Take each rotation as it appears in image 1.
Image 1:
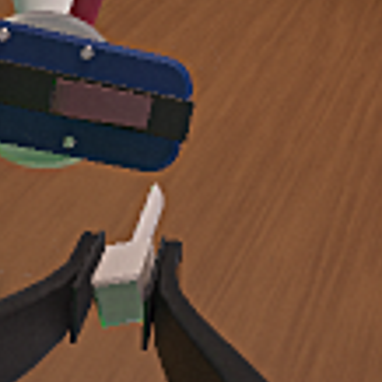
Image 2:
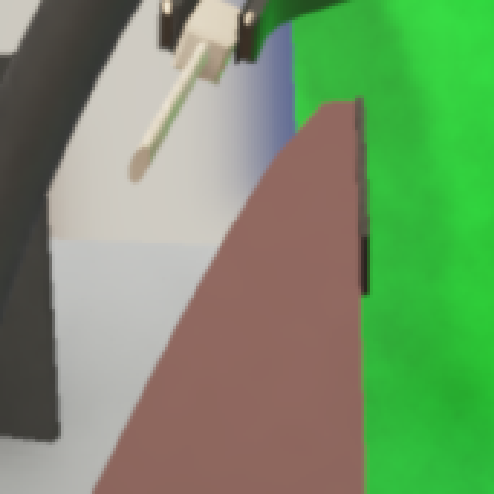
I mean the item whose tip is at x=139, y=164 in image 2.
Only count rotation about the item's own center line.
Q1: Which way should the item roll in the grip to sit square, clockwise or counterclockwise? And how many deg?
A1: 16° clockwise
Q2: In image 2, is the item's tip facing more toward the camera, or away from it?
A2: toward
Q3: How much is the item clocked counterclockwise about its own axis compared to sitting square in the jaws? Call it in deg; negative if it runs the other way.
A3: 16
